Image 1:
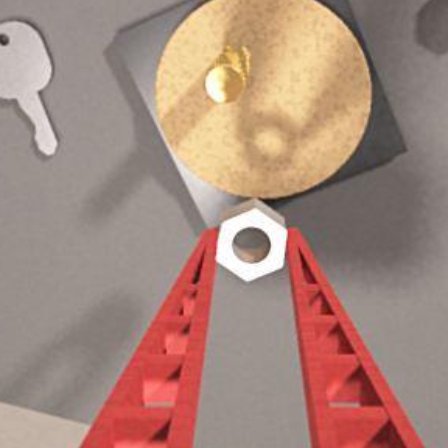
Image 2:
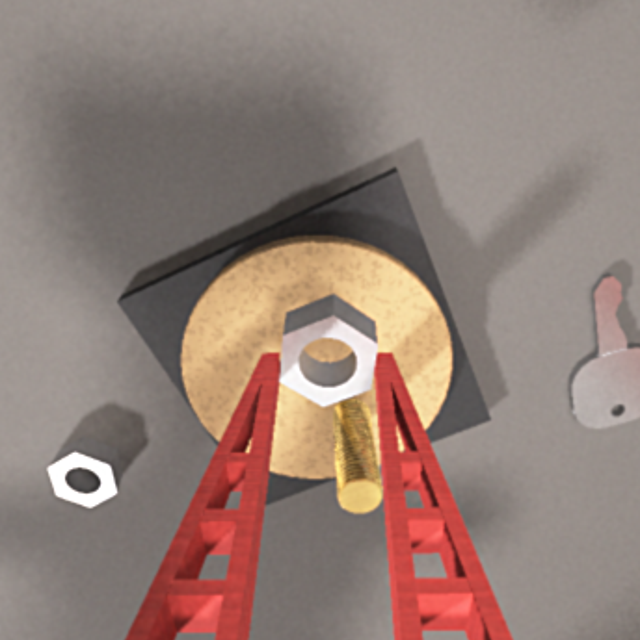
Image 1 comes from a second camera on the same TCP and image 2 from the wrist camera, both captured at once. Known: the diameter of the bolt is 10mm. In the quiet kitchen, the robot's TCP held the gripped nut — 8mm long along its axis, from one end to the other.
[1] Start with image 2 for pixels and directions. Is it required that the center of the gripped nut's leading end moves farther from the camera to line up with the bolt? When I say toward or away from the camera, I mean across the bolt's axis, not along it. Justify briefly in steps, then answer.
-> Image 2: leading end at [328, 338], bolt at [360, 497]
Image 1: leading end at [251, 230], bolt at [225, 84]
Let g be the gap along the axis, d the offset away from image 2's camera, and s the offset to the right in image 2
s ≈ -3.4 mm
In image 2 it looks -29.3 mm out along the axis: 0.65 g + 0.76 d + 0.01 s = -29.3
In image 1 it looks 32.5 mm out along the axis: 0.24 g - 0.86 d + 0.44 s = 32.5
Solving: g = 0.9 mm, d = -39.3 mm
=> Yes
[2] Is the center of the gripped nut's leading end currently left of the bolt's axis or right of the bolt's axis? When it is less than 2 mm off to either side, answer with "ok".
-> Left
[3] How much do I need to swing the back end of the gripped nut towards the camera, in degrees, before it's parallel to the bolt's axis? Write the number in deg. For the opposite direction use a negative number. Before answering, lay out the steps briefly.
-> If it were straight, the gripped nut would be seen about 26° from end-on
It's seen about 30° from end-on
Its back end leans 30 - 26 = 4° farther from the camera, so its leading end points closer to the camera
=> 4
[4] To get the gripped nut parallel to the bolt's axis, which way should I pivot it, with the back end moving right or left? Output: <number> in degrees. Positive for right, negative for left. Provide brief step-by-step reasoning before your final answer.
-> Leading end at [328, 338]
10 mm back along its center line: [327, 368]
If it were straight, that would be at [330, 364]
The difference has a component of 2.8 px left
At about 5.9 px/mm, that's 2.8 / 5.9 = 0.5 mm
Its back end leans asin(0.5 / 10) = 3° that way, so its leading end points right
=> 3
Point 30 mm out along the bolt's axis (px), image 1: [210, 118]
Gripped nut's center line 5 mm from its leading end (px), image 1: [251, 239]
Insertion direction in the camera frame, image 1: [0.04, -0.24, 0.97]
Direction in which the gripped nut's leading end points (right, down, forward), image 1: [0.00, -0.17, 0.99]
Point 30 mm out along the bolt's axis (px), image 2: [372, 606]
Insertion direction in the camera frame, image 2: [-0.05, -0.55, 0.83]
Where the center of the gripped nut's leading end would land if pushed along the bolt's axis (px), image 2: [328, 336]
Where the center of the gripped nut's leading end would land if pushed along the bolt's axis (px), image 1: [251, 229]
